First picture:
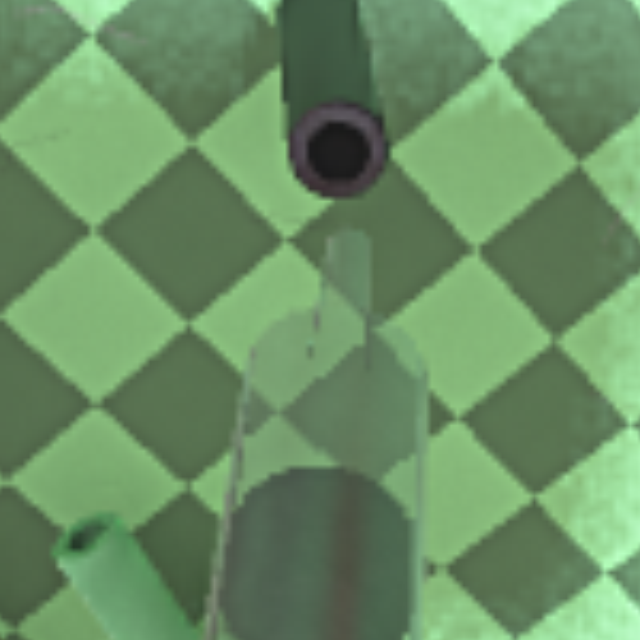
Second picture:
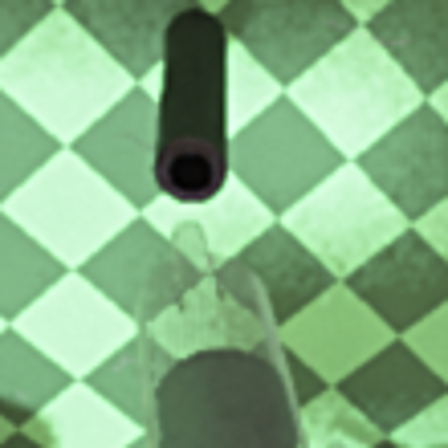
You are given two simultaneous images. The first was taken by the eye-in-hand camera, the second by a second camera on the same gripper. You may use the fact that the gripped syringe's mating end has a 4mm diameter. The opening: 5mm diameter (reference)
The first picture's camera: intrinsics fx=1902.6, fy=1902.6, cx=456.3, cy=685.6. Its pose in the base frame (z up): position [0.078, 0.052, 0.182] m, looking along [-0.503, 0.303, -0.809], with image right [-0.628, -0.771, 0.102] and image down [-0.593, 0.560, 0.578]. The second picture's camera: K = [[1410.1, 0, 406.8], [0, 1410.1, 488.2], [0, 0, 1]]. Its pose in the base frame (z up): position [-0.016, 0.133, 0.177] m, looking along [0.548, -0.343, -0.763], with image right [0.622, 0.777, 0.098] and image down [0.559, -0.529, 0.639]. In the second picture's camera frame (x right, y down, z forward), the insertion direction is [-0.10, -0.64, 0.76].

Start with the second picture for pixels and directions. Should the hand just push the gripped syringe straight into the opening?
No. Swing the gripped syringe's rear end 5° left and 7° to the far side, pivoting on its tip. Shift the gripped syringe 0.1 cm to the far side. Then guide it straight in.
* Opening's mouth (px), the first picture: [338, 152]
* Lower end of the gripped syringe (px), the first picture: [349, 248]
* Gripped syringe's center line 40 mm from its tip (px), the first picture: [317, 600]
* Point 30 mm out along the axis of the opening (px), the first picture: [362, 313]
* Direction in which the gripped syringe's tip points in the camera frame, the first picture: [0.00, -0.67, 0.75]
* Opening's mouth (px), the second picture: [190, 173]
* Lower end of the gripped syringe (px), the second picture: [188, 234]
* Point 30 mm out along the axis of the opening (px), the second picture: [184, 325]
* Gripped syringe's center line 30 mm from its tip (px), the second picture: [215, 379]
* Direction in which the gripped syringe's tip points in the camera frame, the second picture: [-0.20, -0.54, 0.82]
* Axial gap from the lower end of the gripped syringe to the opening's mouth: 1.6 cm
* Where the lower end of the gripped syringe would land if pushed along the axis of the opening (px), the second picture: [191, 161]
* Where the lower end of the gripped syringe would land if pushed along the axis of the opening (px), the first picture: [337, 169]
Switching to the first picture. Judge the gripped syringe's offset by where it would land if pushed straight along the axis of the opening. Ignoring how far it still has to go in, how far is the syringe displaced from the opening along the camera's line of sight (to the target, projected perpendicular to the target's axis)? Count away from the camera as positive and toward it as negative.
+1 mm
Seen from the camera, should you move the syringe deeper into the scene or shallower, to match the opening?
Shallower
